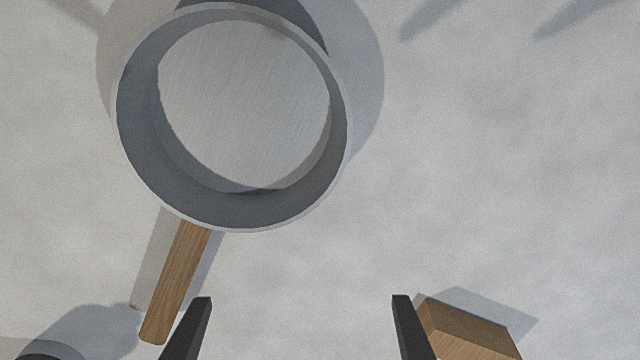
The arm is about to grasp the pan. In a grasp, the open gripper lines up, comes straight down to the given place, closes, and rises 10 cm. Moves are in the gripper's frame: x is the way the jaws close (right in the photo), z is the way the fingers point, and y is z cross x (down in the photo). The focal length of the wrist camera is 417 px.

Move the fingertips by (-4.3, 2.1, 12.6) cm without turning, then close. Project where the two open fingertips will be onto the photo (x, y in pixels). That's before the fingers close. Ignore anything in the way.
(196, 197) and (299, 195)

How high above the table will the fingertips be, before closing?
2.2 cm

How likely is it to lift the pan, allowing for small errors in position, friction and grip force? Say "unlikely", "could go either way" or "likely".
unlikely
